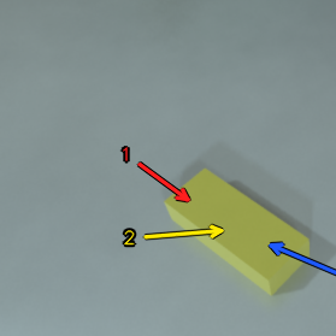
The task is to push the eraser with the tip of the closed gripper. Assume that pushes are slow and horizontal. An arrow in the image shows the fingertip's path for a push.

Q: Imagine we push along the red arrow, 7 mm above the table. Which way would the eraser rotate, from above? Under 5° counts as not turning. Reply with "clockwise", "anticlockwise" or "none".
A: none
